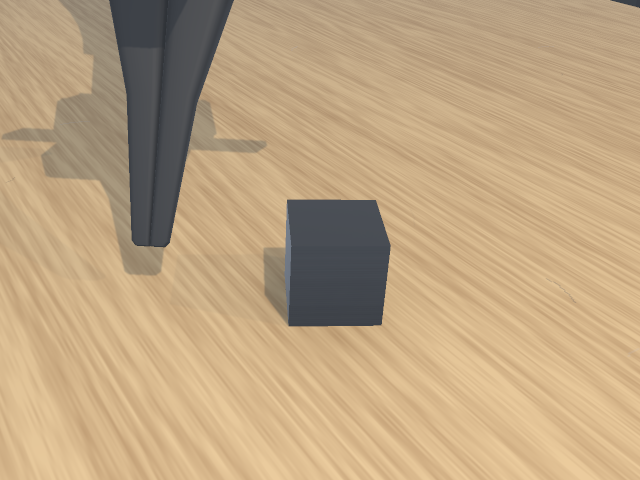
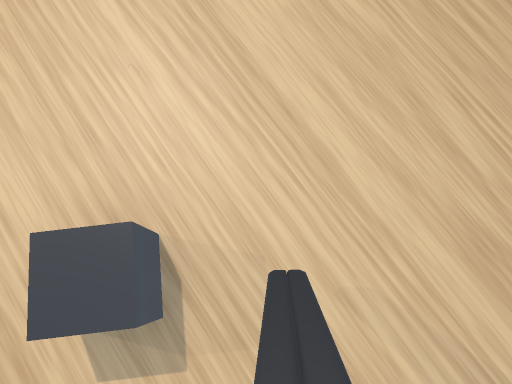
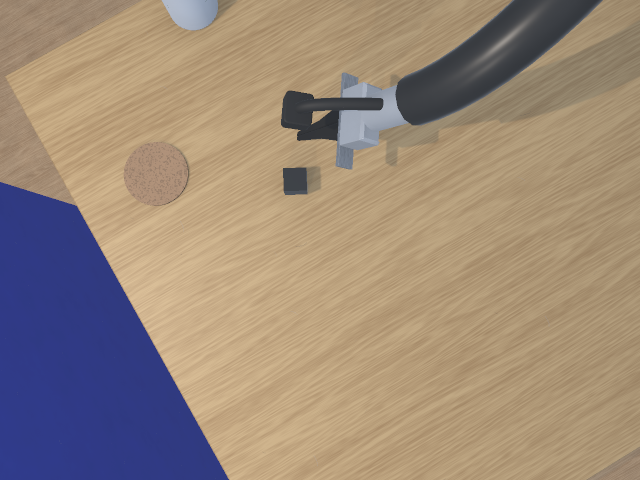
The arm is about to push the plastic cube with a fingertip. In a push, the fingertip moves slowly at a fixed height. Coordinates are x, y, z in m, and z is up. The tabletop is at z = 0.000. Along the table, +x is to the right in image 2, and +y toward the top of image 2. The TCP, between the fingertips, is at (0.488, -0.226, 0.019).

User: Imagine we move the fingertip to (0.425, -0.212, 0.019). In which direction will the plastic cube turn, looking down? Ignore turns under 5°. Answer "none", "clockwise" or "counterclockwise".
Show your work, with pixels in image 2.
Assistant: The push goes from (286, 274) to (109, 234).
In image 2, it goes mostly left.
The center of mass is at (102, 279).
The push's line passes above the center of mass.
Pushing left, above the center of mass, turns it counterclockwise.
Answer: counterclockwise

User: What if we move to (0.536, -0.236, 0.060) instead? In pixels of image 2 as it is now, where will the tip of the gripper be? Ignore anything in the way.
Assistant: (505, 313)
